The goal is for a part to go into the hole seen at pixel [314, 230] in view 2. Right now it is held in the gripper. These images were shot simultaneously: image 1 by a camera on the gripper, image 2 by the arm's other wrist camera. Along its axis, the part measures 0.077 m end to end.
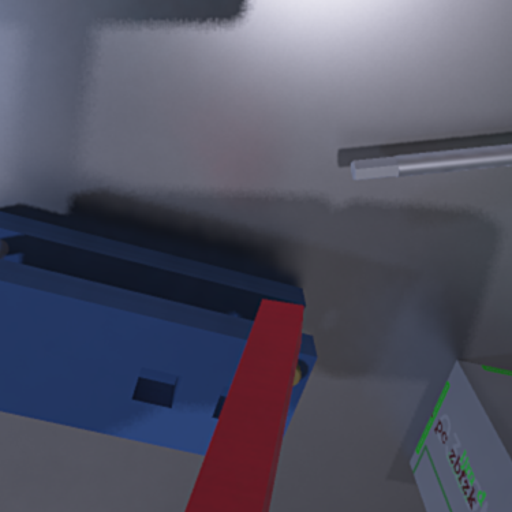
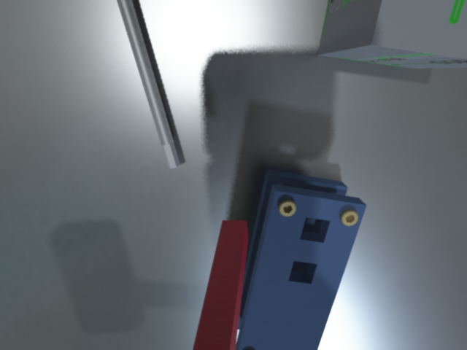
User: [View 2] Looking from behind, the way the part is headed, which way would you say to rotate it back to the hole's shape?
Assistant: Clockwise.
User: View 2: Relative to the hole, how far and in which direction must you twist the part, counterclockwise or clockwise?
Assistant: Twist it 14° clockwise.
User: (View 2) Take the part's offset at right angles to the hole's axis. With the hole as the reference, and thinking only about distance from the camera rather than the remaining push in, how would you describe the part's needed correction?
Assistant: Further from the camera
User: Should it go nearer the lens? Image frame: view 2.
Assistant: No
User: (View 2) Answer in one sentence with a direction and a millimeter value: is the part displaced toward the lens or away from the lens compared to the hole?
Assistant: It is displaced 14 mm toward the lens.
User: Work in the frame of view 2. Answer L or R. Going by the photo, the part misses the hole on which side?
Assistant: L
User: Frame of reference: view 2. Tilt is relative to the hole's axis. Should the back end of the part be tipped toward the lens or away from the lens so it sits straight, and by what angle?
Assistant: Toward the lens, 11°
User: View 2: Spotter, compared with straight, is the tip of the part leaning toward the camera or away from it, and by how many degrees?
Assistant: Toward the camera, 11°
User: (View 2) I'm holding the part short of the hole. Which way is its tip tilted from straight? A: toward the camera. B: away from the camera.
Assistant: A
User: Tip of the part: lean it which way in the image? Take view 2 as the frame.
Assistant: Left
